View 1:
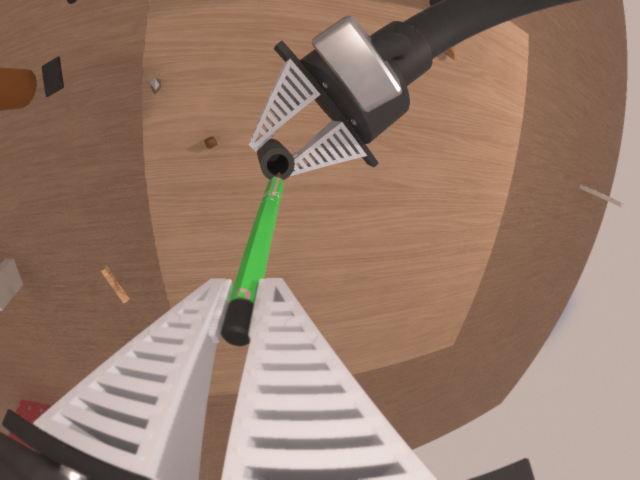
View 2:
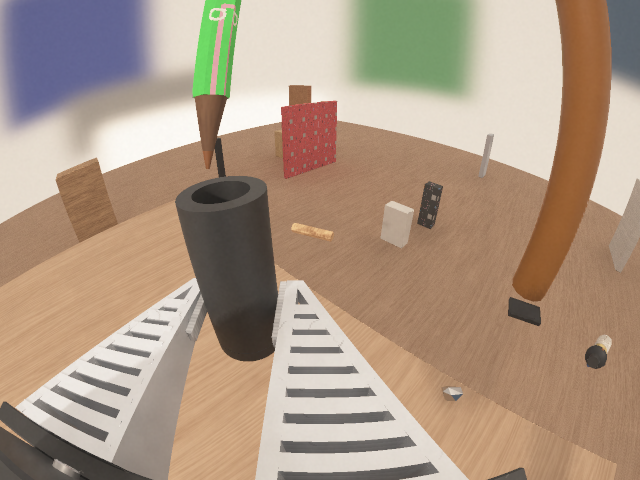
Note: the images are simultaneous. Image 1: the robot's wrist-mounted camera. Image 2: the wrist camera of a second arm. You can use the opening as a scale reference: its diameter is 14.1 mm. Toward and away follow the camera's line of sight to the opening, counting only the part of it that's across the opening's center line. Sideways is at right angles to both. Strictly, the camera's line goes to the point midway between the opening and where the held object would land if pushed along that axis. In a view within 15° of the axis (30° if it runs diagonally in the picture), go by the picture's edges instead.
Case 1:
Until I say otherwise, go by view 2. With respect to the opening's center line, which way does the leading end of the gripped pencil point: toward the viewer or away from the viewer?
Toward
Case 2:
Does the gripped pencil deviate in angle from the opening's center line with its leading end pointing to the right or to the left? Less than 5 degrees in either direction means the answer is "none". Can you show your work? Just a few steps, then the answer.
Leading end at x=207, y=169
30 mm back along its center line: x=216, y=47
If it were straight, that would be at x=196, y=41
The difference has a component of 20.5 px to the right
At about 4.39 px/mm, that's 20.5 / 4.39 = 4.7 mm
Its back end leans asin(4.7 / 30) = 9° that way, so its leading end points to the left
Final answer: Left
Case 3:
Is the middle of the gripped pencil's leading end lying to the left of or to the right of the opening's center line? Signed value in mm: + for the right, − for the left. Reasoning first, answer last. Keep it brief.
Leading end at x=207, y=169, opening at x=220, y=191
Gap along the axis ≈ 4.8 mm
Pushed straight in, it lands at x=210, y=187
Its miss has a component of 9.0 px to the left
Scale that way ≈ 4.16 px/mm
Offset = 9.0 / 4.16 = 2.2 mm
Final answer: -2.2
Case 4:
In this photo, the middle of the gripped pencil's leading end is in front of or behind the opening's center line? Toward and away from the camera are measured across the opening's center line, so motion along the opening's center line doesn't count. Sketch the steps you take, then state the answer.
View 2: leading end at x=207, y=169, opening at x=220, y=191
View 1: leading end at x=279, y=173, opening at x=277, y=164
Let g be the gap along the axis, d the offset away from view 2's camera, and s the offset to the right in view 2
s ≈ -2.2 mm
In view 2 it looks 5.8 mm out along the axis: 0.94 g + 0.34 d + 0.01 s = 5.8
In view 1 it looks -1.7 mm across the axis (right is positive): -0.82 d - 0.58 s = -1.7
Solving: g = 4.9 mm, d = 3.6 mm
Final answer: Behind
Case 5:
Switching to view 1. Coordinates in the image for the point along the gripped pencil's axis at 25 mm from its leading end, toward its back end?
x=274, y=189
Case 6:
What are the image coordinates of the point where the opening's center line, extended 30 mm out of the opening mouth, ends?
x=284, y=176
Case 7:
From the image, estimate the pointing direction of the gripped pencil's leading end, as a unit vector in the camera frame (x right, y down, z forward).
[-0.02, -0.56, 0.83]
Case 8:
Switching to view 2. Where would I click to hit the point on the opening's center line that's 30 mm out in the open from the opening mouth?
x=207, y=58
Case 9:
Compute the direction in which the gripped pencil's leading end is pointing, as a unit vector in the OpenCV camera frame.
[-0.06, 0.95, 0.29]
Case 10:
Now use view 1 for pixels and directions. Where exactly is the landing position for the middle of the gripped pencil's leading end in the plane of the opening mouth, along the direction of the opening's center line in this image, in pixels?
x=278, y=171
